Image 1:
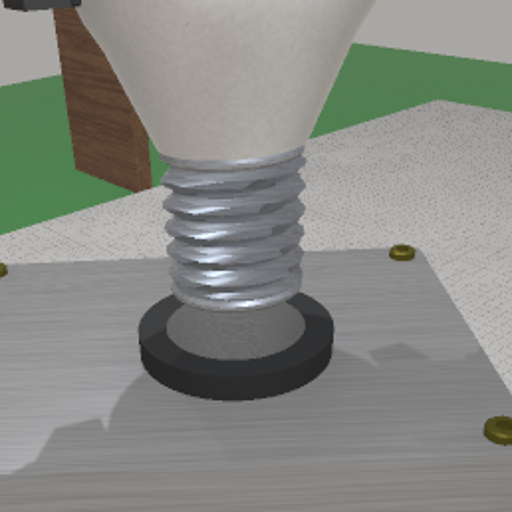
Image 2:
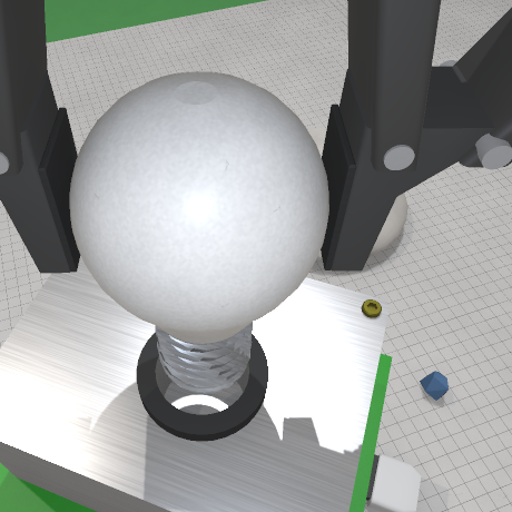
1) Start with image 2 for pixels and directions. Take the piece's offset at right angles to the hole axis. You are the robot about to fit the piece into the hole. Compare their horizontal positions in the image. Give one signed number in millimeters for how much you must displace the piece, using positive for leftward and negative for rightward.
+0.9 mm
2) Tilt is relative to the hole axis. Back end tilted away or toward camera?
away
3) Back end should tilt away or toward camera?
toward
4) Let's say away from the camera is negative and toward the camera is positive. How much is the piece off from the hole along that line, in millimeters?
-1.3 mm
